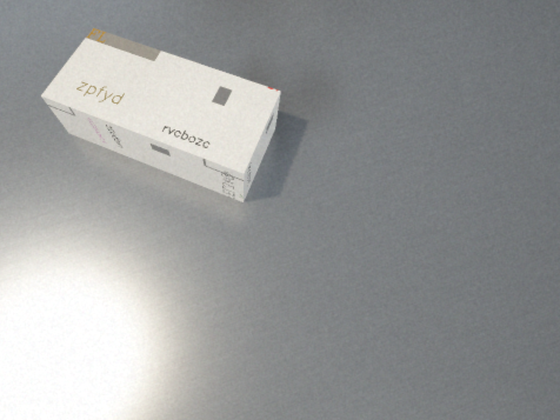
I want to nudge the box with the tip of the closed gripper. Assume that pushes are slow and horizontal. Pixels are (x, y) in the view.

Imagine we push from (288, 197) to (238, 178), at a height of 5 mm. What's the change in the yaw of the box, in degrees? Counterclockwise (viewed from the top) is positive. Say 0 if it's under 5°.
0
